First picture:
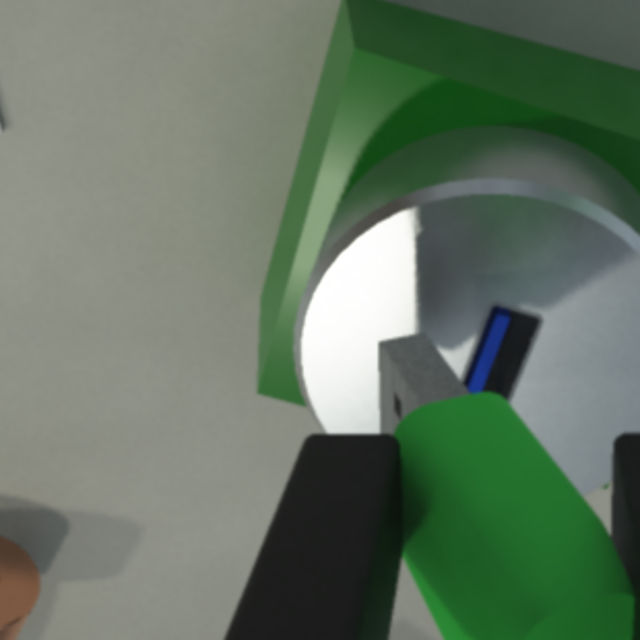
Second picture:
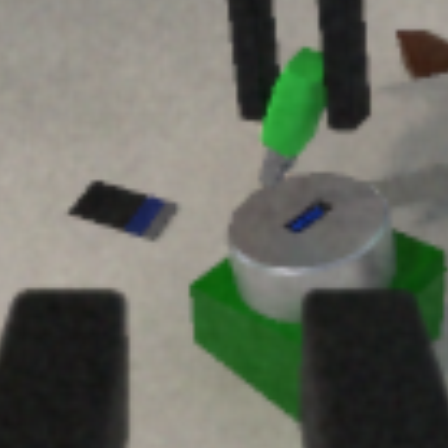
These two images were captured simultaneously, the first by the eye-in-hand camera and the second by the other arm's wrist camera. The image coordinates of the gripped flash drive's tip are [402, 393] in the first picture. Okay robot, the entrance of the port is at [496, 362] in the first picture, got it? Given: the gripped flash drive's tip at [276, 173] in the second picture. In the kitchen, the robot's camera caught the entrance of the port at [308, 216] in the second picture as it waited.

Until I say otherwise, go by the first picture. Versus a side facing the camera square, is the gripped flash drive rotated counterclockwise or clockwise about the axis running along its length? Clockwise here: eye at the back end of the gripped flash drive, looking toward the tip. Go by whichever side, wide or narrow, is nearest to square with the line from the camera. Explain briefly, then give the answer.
Across its tip, its midline runs from [378, 398] to [425, 388]
Square to the camera, that would run from [380, 407] to [423, 379]
So it's rolled about 26° clockwise
So: Clockwise
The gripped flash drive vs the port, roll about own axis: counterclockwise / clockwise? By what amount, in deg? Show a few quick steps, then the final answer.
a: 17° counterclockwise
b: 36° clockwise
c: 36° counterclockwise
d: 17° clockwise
Across its tip, its midline runs from [378, 398] to [425, 388]
Matched to the port, that would run from [379, 391] to [424, 394]
So it's rolled about 17° counterclockwise
So: a
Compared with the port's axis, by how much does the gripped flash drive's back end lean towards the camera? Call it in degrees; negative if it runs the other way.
4
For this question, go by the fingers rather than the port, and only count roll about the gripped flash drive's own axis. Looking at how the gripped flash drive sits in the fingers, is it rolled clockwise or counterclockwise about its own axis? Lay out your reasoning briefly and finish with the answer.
Across its tip, its midline runs from [378, 398] to [425, 388]
Square in the fingers, that would run from [378, 399] to [425, 387]
So it's rolled about 2° clockwise
So: Clockwise
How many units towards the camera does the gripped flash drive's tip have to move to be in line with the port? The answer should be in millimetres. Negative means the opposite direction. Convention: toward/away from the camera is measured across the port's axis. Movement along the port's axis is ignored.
-2.1
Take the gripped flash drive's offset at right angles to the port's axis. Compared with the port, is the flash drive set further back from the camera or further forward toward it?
Further forward
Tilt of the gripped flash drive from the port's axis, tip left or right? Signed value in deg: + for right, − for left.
-24
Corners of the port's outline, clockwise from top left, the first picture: [492, 303], [541, 318], [500, 417], [454, 404]
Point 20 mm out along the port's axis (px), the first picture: [494, 498]
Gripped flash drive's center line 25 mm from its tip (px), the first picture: [517, 577]
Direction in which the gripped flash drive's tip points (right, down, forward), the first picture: [-0.40, -0.36, 0.84]
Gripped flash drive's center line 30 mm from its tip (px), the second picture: [305, 78]
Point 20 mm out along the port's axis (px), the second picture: [295, 147]
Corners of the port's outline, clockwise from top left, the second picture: [283, 227], [318, 200], [333, 206], [298, 233]
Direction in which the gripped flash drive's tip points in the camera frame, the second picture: [-0.19, 0.80, 0.57]
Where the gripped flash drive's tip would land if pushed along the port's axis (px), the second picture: [282, 205]
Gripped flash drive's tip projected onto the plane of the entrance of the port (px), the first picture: [411, 336]
